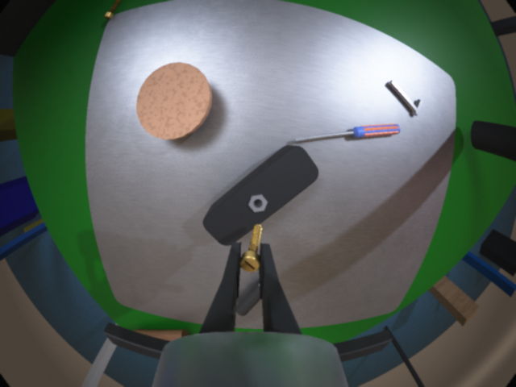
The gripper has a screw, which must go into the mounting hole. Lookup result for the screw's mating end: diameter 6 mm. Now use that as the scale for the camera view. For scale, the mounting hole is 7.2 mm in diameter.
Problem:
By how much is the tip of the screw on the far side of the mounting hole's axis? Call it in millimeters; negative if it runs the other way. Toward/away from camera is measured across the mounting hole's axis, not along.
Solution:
15.8
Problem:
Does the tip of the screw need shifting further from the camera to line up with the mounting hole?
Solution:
No
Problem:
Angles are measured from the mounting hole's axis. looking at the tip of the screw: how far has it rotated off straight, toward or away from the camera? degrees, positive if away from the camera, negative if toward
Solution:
-2.6°
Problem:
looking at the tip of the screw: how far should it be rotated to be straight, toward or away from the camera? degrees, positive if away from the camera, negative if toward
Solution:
+2.6°
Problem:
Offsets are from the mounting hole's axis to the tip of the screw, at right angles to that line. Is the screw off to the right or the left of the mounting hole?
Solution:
It's off to the left.
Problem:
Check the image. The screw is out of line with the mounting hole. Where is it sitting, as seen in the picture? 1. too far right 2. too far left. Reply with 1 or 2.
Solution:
2
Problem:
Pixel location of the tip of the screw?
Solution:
(258, 227)
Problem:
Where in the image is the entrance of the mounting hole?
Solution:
(258, 203)
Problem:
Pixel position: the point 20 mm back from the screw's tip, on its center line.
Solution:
(254, 242)
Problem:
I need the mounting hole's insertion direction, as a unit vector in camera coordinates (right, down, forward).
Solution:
[-0.04, -0.26, 0.96]
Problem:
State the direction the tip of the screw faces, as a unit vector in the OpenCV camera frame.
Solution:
[0.11, -0.32, 0.94]
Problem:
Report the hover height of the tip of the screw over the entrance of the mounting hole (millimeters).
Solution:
9.5
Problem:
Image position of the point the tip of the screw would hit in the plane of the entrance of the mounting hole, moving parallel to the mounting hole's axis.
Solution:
(257, 222)
